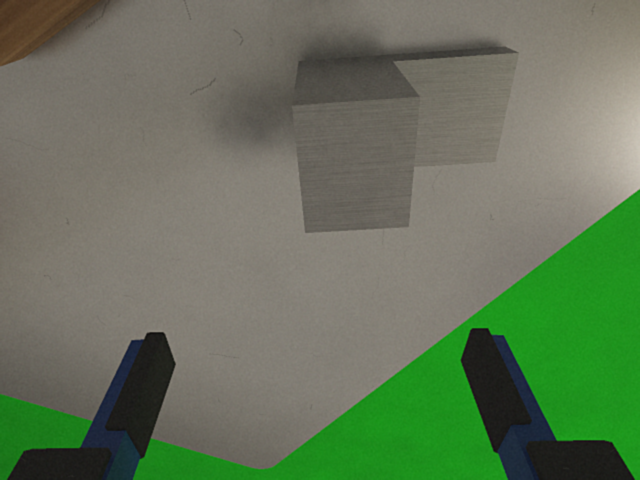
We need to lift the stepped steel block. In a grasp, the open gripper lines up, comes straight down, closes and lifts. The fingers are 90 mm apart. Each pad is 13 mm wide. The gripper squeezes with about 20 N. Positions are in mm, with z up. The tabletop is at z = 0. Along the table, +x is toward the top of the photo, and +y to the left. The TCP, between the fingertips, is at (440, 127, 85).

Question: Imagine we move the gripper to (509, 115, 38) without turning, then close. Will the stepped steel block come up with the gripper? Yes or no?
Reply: Yes
